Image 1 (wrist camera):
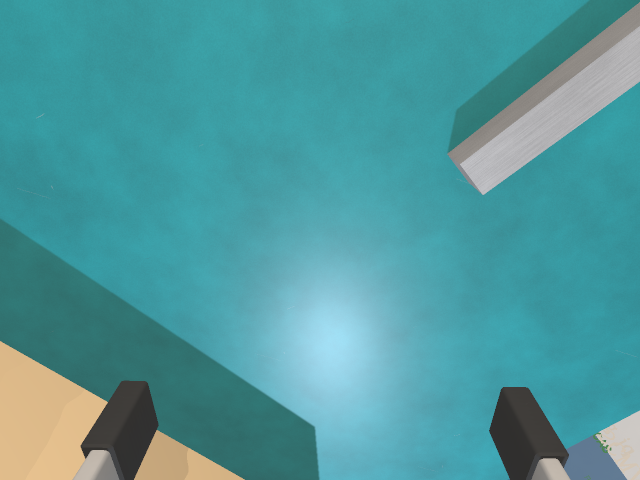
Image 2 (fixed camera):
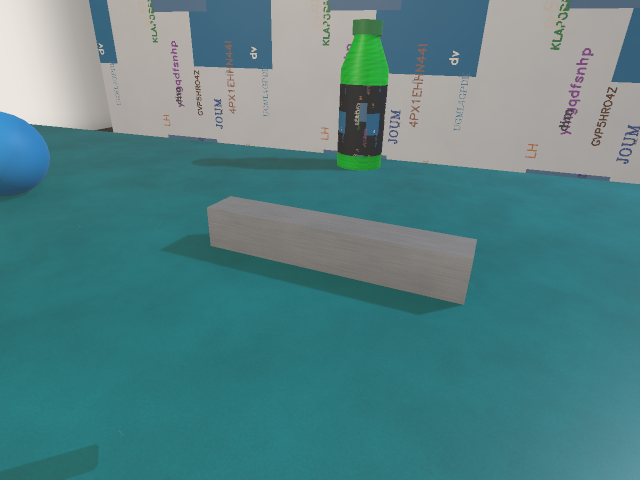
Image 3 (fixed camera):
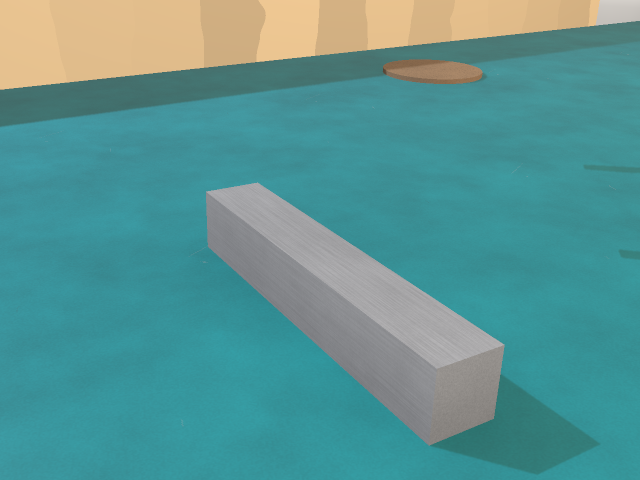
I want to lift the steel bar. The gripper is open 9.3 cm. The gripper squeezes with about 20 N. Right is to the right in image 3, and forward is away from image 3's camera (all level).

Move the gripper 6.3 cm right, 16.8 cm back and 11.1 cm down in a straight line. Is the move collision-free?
Yes.
